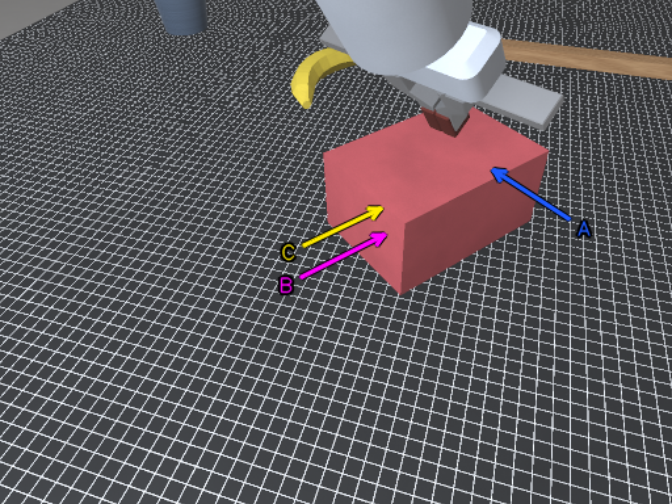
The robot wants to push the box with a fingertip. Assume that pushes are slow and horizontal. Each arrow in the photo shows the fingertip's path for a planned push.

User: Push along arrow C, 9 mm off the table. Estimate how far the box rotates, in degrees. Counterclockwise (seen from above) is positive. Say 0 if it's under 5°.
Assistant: -11
